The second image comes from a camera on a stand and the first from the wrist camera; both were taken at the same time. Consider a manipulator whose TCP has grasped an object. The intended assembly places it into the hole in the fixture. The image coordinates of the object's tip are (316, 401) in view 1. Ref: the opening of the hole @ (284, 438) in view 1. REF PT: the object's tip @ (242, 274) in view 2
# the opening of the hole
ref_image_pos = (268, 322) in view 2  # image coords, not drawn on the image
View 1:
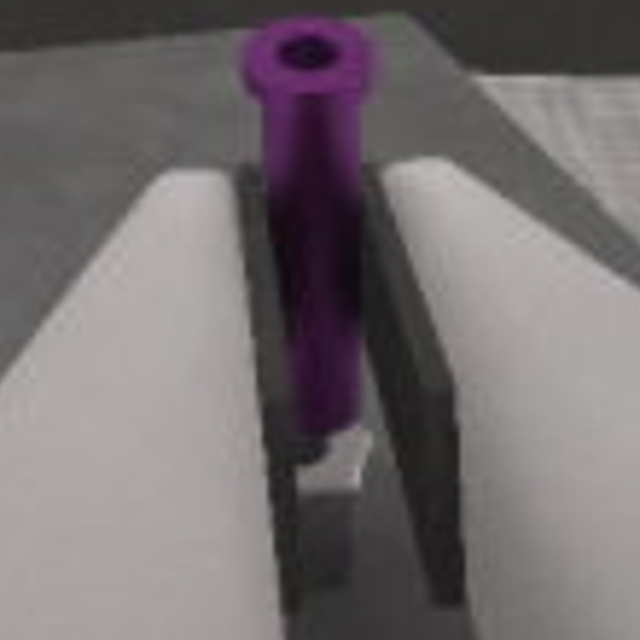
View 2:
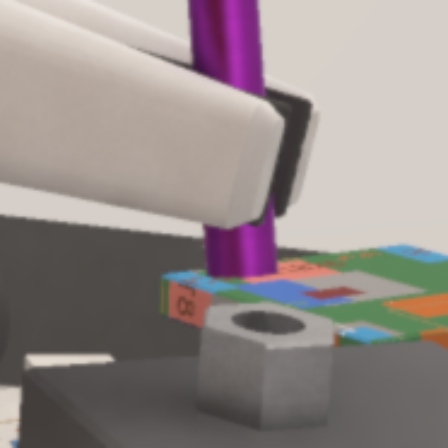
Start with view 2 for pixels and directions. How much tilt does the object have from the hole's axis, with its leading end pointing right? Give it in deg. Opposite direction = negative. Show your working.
Leading end at (242, 274)
20 mm back along its center line: (228, 84)
If it were straight, that would be at (254, 88)
The difference has a component of 26.3 px left
At about 9.46 px/mm, that's 26.3 / 9.46 = 2.8 mm
Its tail end leans asin(2.8 / 20) = 8° that way, so its leading end points right
Final answer: +8

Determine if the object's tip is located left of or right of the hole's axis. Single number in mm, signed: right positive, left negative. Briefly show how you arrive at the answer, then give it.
Leading end at (242, 274), hole at (268, 322)
Gap along the axis ≈ 5.3 mm
Pushed straight in, it lands at (238, 323)
Its miss has a component of 29.4 px left
Scale that way ≈ 9.48 px/mm
Offset = 29.4 / 9.48 = 3.1 mm
Final answer: -3.1

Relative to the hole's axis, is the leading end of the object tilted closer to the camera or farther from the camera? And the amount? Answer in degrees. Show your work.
If it were straight, the object would be seen about 74° from end-on
It's seen about 84° from end-on
Its tail end leans 84 - 74 = 10° farther from the camera, so its leading end points closer to the camera
Final answer: Closer, 10°

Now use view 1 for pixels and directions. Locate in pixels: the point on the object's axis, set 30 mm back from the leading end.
(309, 86)

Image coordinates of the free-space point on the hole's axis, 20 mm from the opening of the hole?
(306, 215)

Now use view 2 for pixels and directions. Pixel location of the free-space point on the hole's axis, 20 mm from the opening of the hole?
(280, 137)

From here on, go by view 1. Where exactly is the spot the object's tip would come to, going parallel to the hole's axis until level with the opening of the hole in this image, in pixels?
(310, 460)

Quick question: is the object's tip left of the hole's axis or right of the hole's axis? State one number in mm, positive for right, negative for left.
+2.4

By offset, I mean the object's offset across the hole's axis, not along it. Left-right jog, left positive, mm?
2.4 mm
